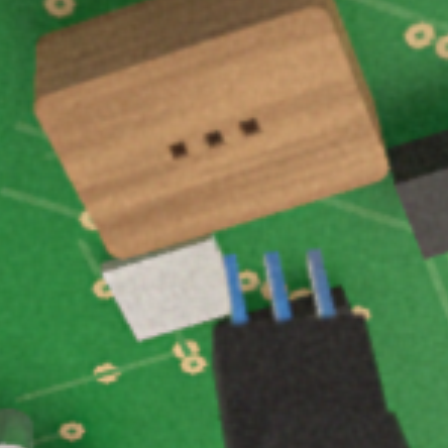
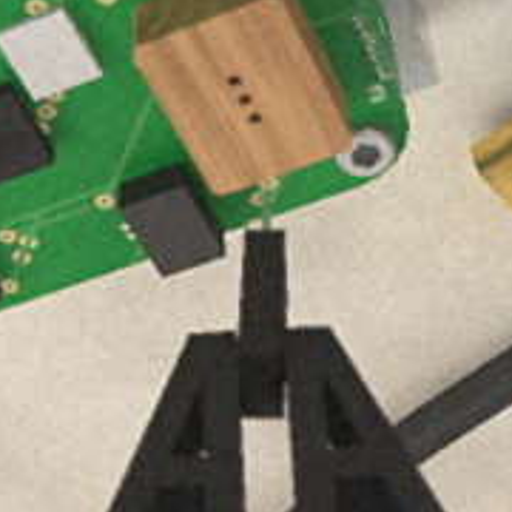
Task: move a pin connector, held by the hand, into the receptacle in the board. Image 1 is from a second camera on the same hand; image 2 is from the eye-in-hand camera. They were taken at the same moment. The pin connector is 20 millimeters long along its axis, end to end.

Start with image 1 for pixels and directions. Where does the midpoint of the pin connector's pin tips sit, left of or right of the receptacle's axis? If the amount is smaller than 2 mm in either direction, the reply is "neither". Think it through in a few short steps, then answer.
Tip at (271, 256), receptacle at (213, 139)
Gap along the axis ≈ 13.4 mm
Pushed straight in, it lands at (253, 121)
Its miss has a component of 41.2 px right
Scale that way ≈ 15.11 px/mm
Offset = 41.2 / 15.11 = 2.7 mm
So: Right
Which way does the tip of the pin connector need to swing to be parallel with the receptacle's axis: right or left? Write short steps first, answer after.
Tip at (271, 256)
10 mm back along its center line: (297, 388)
If it were straight, that would be at (287, 377)
The difference has a component of 8.8 px right
At about 18.15 px/mm, that's 8.8 / 18.15 = 0.5 mm
Its back end leans asin(0.5 / 10) = 3° that way, so its tip points left
So: Right
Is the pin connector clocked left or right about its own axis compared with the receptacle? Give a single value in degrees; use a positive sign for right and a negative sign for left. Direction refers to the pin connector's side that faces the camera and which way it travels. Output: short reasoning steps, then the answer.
Across its tip, its midline runs from (222, 260) to (319, 253)
Matched to the receptacle, that would run from (225, 271) to (317, 241)
So it's rolled about 20° right
So: 20
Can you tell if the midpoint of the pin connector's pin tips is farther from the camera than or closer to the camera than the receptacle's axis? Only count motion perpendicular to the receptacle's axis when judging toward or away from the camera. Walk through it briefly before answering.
Image 1: tip at (271, 256), receptacle at (213, 139)
Image 2: tip at (269, 211), receptacle at (245, 100)
Let g be the gap along the axis, d the offset away from image 1's camera, and s the offset to the right in image 1
s ≈ 2.7 mm
In image 1 it looks 7.3 mm out along the axis: 0.61 g + 0.79 d - 0.02 s = 7.3
In image 2 it looks 1.4 mm across the axis (right is positive): -1.0 d + 0.09 s = 1.4
Solving: g = 13.6 mm, d = -1.2 mm
So: Closer
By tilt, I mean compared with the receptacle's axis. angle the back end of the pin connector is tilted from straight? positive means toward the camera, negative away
-6°
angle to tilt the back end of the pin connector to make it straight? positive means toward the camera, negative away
+6°
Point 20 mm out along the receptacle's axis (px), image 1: (235, 353)
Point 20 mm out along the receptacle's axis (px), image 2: (256, 240)
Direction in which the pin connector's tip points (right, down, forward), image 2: [0.08, -0.68, 0.73]
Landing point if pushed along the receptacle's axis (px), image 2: (261, 120)
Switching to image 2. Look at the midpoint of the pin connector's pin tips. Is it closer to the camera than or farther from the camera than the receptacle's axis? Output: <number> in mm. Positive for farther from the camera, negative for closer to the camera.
2.6
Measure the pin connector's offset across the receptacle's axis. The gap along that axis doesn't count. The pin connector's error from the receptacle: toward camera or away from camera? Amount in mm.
Away from camera, 2.6 mm.
